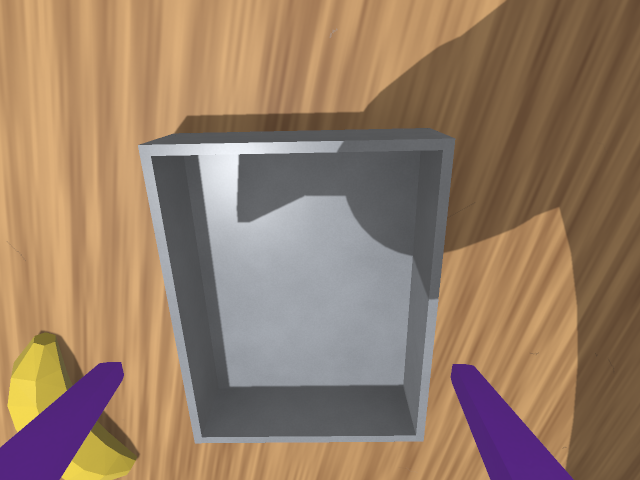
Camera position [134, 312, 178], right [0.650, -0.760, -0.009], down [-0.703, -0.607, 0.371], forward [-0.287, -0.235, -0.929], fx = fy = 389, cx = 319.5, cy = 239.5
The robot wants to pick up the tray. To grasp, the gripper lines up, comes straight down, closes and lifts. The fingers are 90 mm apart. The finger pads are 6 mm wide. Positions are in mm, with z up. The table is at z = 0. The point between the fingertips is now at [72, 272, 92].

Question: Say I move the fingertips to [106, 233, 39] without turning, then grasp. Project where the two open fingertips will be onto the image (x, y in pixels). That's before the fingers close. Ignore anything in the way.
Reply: [315, 279] and [540, 280]

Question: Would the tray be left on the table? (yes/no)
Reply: yes

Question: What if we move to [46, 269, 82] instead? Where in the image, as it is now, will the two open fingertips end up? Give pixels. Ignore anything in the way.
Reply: [105, 400] and [386, 402]

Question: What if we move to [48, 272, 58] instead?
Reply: [134, 345] and [373, 347]
